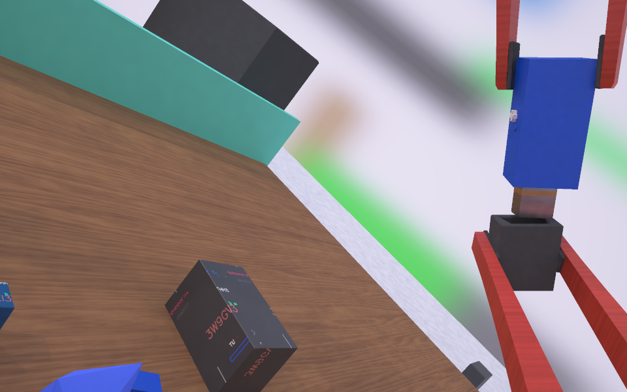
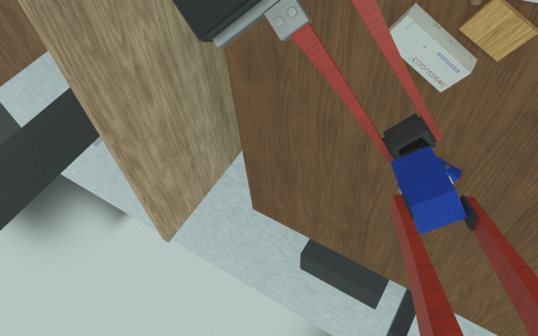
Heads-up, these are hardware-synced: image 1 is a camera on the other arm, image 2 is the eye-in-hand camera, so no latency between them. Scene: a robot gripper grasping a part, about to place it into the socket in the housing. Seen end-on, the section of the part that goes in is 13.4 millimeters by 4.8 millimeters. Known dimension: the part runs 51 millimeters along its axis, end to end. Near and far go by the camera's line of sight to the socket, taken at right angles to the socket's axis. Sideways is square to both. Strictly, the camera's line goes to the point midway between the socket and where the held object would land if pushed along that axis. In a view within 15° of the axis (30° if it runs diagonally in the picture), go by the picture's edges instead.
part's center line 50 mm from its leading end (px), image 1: [555, 62]
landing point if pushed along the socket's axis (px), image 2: [409, 154]
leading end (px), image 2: [409, 154]
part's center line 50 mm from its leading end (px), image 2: [436, 211]
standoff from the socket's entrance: 0.1 cm
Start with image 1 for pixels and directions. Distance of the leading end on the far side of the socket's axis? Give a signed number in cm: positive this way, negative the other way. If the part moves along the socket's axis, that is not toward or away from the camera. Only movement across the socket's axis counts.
0.3
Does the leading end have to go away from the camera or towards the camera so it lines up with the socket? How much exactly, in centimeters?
towards, 0.3 cm
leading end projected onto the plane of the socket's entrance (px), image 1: [533, 217]
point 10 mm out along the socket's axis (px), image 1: [530, 191]
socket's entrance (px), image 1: [526, 219]
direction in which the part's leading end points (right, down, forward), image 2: [0.08, -0.48, 0.87]
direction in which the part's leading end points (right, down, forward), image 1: [0.00, 0.95, 0.31]
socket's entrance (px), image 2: [413, 148]
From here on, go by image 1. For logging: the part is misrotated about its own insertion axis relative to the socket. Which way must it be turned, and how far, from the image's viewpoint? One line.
counterclockwise 7.2 degrees
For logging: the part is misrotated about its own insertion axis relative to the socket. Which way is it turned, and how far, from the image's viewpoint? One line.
clockwise 7.2 degrees
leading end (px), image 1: [533, 215]
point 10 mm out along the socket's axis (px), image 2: [418, 157]
